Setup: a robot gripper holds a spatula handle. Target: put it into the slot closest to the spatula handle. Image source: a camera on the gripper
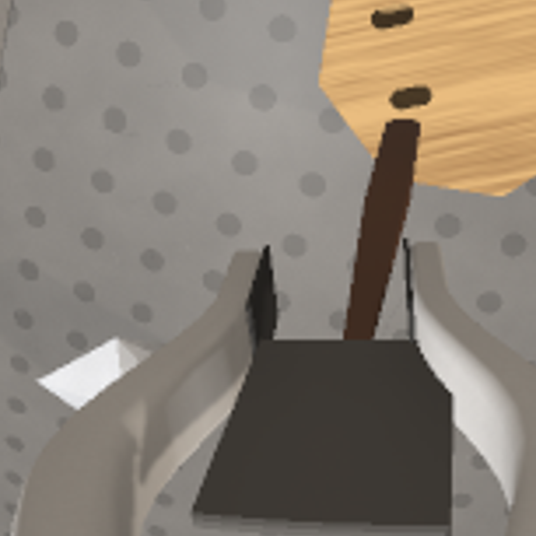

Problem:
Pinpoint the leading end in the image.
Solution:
(403, 121)
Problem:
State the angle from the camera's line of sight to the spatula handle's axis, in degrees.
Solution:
18
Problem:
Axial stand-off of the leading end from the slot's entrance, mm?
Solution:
Can't tell exactly from nearly end-on: probably 5 to 31 mm. A side view would help.
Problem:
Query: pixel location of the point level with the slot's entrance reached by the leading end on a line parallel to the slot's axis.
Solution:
(404, 101)
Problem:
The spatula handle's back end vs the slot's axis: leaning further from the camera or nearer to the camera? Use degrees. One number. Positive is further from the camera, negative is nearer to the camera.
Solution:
1
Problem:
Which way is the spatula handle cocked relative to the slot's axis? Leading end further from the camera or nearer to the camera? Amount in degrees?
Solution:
1 degree nearer
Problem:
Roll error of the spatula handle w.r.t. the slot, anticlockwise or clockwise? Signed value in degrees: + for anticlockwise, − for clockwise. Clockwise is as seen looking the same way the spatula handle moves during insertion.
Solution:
-10
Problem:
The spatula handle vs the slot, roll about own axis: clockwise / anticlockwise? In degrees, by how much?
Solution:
10 degrees clockwise
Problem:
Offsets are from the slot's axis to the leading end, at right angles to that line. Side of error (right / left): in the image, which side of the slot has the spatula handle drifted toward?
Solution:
Left
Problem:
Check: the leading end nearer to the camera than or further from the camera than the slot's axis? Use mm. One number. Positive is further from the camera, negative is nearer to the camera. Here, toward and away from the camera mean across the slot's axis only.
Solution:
1.4
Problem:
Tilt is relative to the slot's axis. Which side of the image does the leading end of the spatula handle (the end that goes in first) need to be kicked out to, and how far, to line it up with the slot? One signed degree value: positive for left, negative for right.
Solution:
3°
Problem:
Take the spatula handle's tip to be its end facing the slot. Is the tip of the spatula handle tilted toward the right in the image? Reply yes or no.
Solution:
yes
